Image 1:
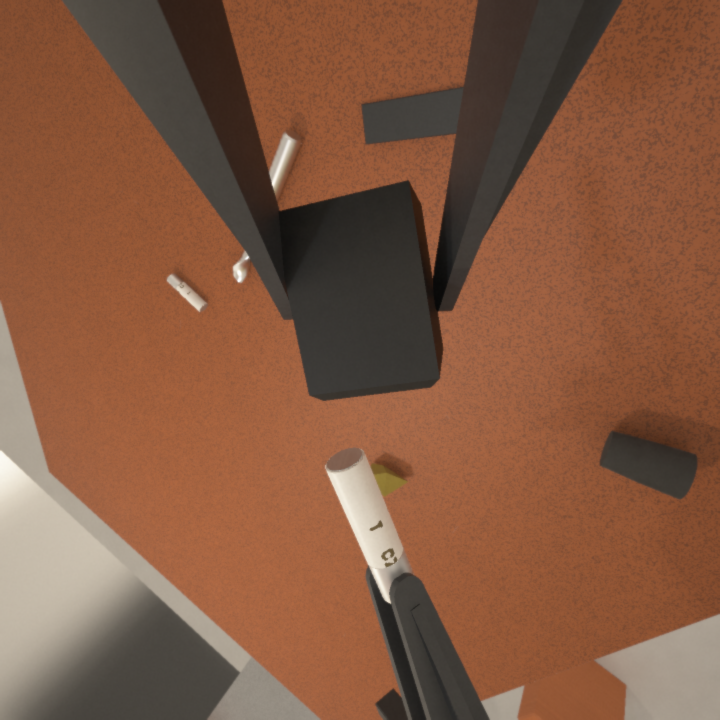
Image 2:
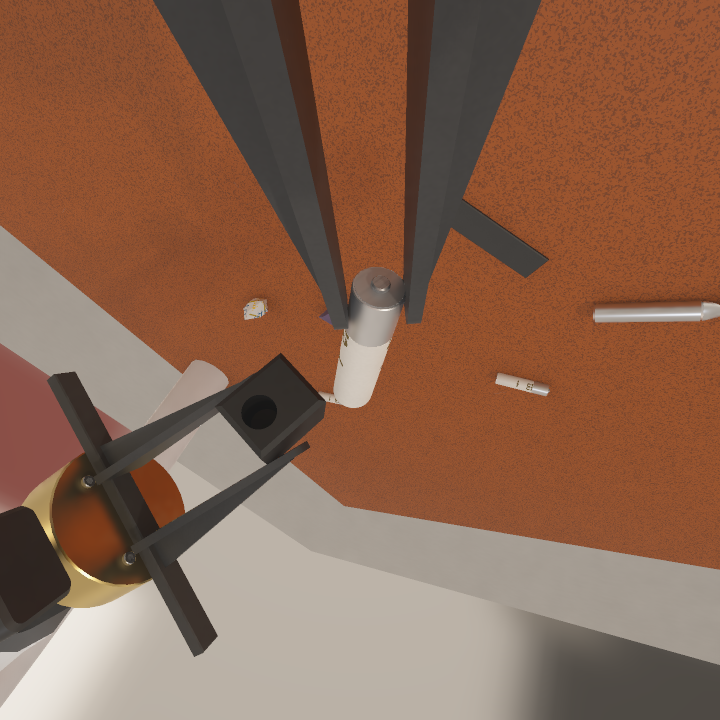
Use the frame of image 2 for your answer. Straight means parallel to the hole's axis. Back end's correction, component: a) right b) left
b
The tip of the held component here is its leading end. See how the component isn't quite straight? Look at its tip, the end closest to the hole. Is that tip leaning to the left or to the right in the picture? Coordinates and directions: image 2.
Left
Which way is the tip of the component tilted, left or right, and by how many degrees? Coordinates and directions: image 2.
Left, 2 degrees
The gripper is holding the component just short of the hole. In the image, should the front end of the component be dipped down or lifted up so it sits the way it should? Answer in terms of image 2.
up
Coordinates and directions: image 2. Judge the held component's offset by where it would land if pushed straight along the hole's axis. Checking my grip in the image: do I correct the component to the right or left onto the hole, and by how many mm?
Left, 27.3 mm
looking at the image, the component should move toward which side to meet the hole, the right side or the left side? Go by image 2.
the left side
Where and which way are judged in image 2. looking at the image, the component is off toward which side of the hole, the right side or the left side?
the right side
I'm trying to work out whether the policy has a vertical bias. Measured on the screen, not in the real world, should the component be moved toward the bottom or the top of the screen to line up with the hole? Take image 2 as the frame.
Bottom
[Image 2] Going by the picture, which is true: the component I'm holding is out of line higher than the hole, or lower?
higher
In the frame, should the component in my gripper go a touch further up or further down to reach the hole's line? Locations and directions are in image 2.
down
